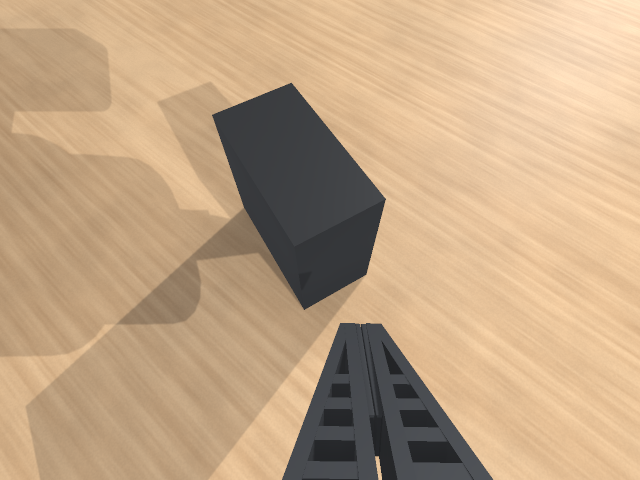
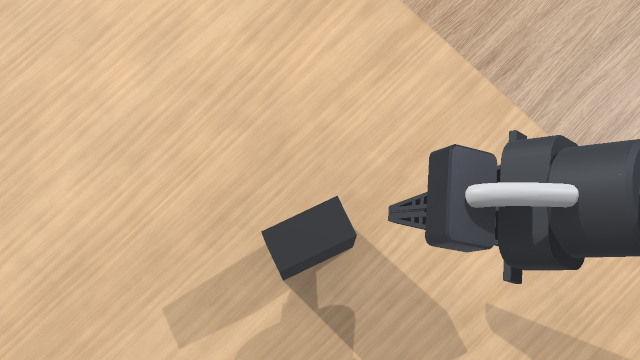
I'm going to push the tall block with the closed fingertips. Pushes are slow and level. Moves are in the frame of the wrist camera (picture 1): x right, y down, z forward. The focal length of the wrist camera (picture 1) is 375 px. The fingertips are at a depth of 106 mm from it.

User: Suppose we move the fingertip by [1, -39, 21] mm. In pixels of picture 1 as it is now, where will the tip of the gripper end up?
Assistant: [355, 207]

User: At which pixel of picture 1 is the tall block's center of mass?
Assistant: [298, 204]

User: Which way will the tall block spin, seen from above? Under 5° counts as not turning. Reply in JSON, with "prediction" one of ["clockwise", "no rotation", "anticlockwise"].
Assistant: {"prediction": "anticlockwise"}

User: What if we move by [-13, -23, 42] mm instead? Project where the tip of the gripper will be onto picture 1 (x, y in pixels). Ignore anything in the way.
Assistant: [315, 253]

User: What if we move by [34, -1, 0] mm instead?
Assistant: [481, 336]

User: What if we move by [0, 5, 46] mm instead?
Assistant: [347, 322]

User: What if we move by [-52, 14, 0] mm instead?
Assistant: [174, 389]
